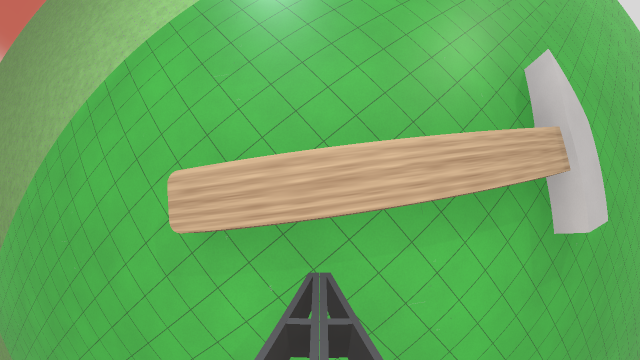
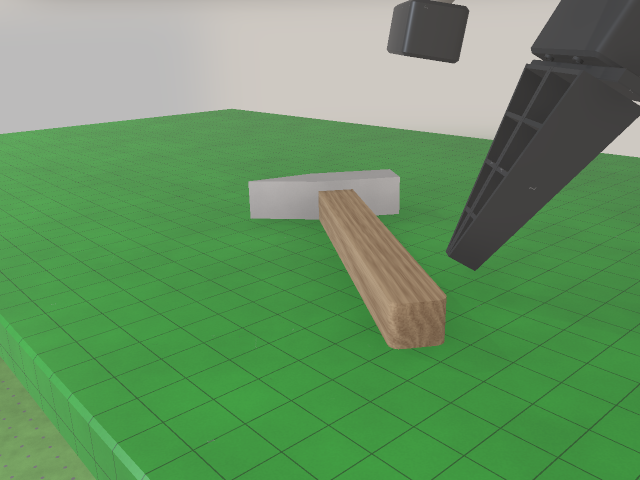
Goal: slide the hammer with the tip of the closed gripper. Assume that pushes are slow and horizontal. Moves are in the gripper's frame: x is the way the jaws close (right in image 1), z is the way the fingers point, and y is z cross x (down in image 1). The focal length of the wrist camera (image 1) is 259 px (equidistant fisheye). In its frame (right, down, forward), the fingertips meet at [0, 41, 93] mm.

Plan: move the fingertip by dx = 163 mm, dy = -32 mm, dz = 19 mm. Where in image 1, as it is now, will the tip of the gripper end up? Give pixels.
[584, 189]

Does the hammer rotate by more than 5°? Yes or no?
Yes

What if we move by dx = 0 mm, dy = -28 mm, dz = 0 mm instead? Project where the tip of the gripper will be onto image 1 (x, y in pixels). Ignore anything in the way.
[319, 225]

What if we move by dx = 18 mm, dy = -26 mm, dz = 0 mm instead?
[373, 231]

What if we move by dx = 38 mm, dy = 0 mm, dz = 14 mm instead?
[404, 262]

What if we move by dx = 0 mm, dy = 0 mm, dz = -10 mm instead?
[319, 307]
